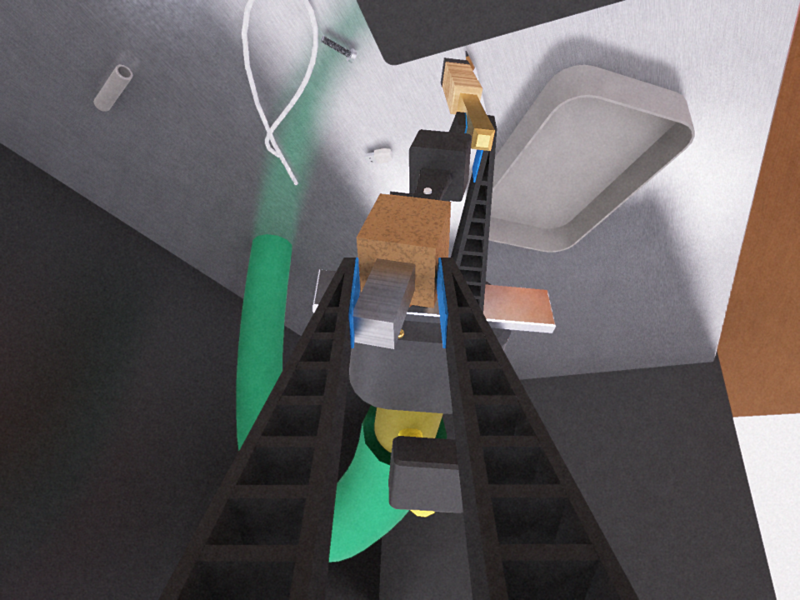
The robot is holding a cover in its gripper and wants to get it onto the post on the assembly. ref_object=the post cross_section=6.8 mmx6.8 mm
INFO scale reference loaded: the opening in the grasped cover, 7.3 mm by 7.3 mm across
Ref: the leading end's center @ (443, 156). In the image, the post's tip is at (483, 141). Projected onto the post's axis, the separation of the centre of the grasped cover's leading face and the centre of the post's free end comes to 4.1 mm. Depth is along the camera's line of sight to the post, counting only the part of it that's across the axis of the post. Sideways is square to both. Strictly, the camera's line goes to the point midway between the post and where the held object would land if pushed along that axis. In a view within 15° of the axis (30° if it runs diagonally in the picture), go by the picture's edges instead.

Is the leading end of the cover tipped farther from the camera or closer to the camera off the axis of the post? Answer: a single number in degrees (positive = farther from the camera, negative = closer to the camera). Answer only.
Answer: -2

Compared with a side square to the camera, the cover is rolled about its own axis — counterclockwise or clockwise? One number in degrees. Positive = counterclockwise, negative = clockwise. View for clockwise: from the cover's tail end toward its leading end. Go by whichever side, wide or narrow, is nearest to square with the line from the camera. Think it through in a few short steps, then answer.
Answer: Across its leading end, its midline runs from (417, 153) to (470, 159)
Square to the camera, that would run from (419, 146) to (468, 166)
So it's rolled about 18° counterclockwise
Answer: 18

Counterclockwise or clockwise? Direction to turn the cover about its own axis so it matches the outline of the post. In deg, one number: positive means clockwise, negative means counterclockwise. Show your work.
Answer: Across its leading end, its midline runs from (417, 153) to (470, 159)
Matched to the post, that would run from (417, 151) to (469, 161)
So it's rolled about 6° counterclockwise
Answer: 6

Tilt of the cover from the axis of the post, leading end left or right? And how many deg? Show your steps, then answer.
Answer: Leading end at (443, 156)
50 mm back along its center line: (407, 247)
If it were straight, that would be at (458, 226)
The difference has a component of 56.5 px left
At about 4.02 px/mm, that's 56.5 / 4.02 = 14.1 mm
Its tail end leans asin(14.1 / 50) = 16° that way, so its leading end points right
Answer: 16° right

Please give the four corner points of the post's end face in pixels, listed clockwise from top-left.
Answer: (478, 134), (490, 135), (487, 147), (476, 146)

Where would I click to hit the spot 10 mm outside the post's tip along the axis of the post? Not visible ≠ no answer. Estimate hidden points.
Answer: (487, 151)

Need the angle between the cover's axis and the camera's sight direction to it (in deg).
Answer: 29
